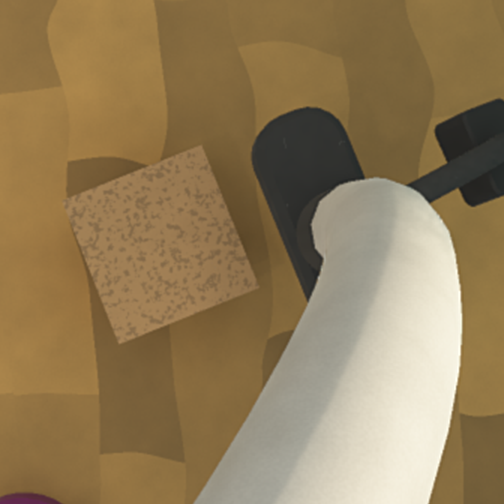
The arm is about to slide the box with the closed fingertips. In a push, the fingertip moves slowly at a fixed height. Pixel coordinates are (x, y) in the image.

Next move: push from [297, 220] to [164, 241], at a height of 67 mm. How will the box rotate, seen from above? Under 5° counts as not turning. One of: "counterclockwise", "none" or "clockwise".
none
